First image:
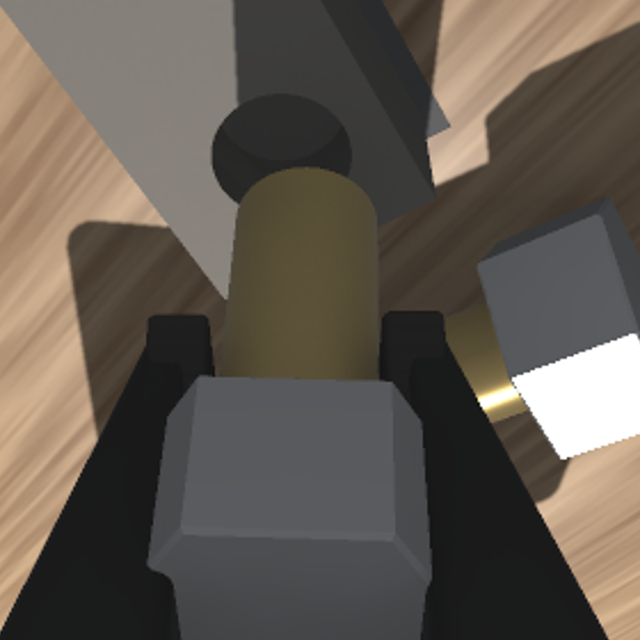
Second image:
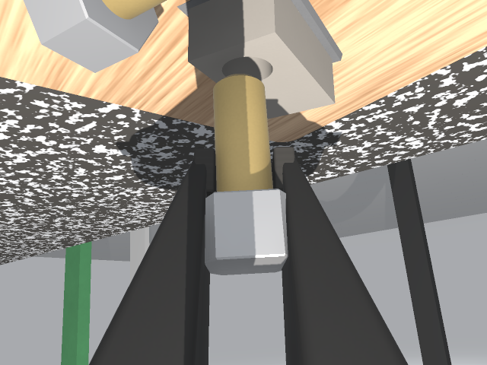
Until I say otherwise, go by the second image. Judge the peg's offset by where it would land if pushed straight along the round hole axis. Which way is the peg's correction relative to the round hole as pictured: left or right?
Right

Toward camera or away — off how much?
3.5 mm toward the camera.

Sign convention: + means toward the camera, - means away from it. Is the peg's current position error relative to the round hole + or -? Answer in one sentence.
The error is +.

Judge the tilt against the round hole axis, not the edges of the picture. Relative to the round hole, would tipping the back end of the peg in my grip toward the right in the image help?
No

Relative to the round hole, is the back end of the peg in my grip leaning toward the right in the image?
Yes

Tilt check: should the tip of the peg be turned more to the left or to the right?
right

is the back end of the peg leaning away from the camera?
no

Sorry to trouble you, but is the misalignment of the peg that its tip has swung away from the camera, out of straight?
Yes

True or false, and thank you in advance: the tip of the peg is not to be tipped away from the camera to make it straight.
True
